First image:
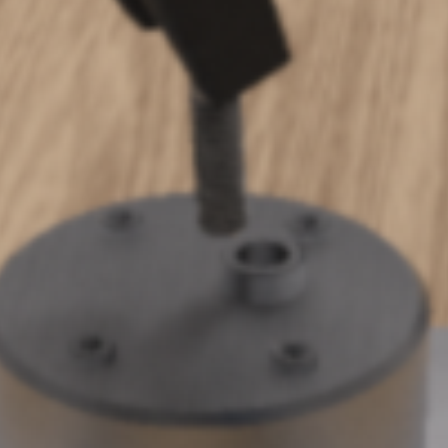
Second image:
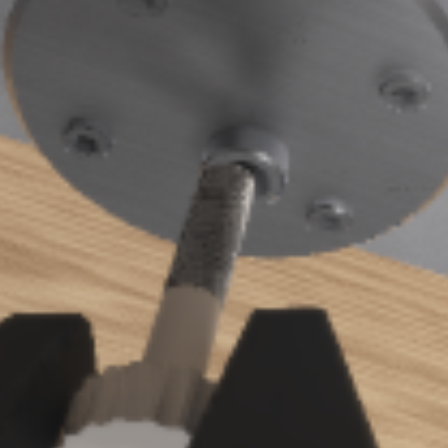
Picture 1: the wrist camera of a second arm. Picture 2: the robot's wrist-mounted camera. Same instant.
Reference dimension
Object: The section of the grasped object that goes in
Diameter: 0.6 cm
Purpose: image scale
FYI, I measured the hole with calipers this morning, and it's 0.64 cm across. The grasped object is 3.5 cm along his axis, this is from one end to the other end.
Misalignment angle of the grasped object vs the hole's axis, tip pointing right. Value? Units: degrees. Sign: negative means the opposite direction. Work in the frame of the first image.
2
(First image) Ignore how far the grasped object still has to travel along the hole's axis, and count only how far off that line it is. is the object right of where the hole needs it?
no
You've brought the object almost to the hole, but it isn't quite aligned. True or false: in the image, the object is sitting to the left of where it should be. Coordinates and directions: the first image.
True
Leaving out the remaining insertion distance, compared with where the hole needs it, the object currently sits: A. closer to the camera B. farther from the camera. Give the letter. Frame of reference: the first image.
A
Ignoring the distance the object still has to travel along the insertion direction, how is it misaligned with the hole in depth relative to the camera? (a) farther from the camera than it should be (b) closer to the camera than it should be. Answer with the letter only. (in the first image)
b
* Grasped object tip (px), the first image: [223, 225]
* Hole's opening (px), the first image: [262, 254]
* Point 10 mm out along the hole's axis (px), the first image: [262, 177]
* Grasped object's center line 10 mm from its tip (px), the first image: [218, 148]
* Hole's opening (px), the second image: [241, 181]
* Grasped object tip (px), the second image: [227, 181]
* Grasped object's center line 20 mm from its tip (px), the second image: [185, 327]
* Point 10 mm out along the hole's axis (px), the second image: [225, 248]
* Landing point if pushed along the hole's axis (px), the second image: [235, 150]
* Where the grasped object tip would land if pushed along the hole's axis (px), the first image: [223, 262]
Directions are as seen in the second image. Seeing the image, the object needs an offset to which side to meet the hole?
The right
